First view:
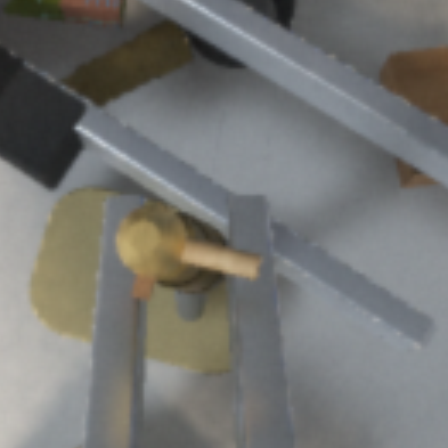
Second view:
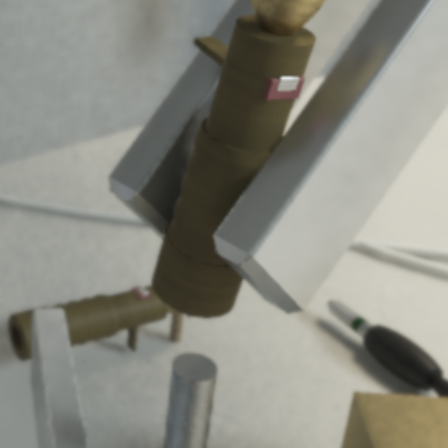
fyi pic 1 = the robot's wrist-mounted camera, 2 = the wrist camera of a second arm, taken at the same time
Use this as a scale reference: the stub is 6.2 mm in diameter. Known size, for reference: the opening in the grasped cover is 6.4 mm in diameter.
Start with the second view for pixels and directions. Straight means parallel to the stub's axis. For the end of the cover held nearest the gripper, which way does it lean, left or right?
right

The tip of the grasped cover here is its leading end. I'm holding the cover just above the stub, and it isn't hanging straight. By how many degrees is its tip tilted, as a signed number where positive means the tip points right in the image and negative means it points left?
-9°

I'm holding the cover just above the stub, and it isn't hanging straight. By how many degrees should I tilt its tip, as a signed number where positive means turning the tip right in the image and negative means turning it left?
9°

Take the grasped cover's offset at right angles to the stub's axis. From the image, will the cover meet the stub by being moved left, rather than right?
No

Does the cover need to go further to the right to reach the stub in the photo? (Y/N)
Y
